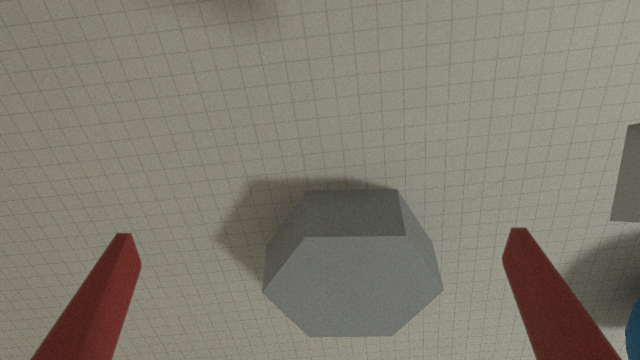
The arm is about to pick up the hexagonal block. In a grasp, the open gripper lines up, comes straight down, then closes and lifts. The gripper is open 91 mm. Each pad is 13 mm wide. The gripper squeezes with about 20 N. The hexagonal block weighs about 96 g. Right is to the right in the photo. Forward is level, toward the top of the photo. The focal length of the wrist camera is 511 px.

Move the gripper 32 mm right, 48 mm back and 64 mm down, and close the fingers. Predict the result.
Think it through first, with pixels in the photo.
Open fingertips: [286, 209] and [512, 206]
Their height above the table: 13 mm
Way in: clear.
The fingers overlap it by 14 mm from their tips.
They only catch its edge, so the first finger pushes it aside.
Answer: A finger catches its edge, and pushes it aside.
